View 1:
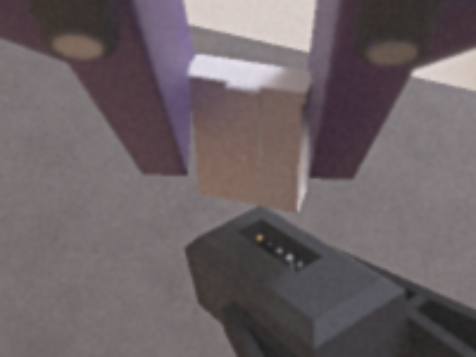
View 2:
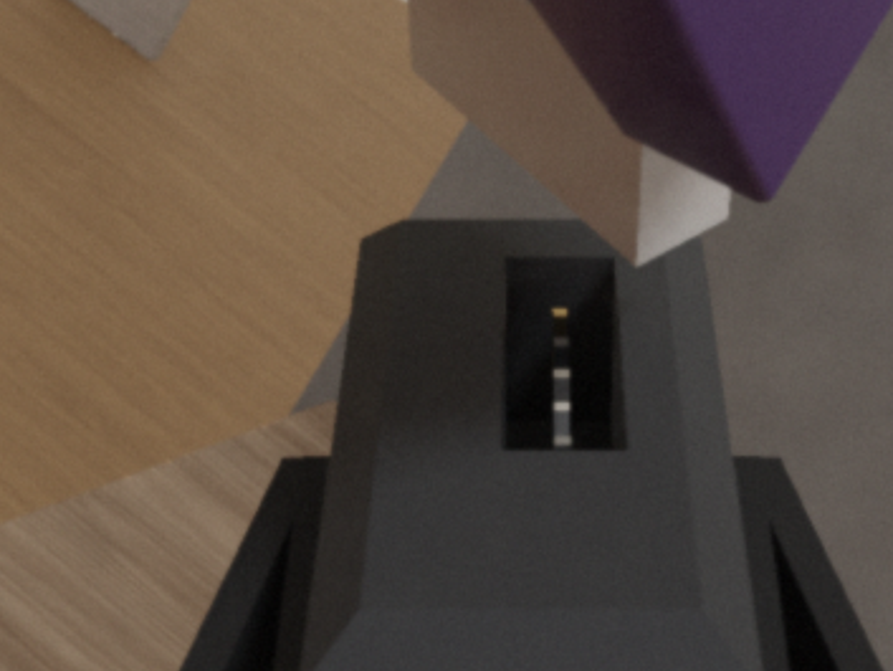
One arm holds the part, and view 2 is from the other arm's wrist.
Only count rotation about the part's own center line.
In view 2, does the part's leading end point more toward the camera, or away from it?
Away

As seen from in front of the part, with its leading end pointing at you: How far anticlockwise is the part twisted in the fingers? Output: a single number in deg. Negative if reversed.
15

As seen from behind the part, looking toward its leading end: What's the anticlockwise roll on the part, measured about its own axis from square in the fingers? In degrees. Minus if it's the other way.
-15
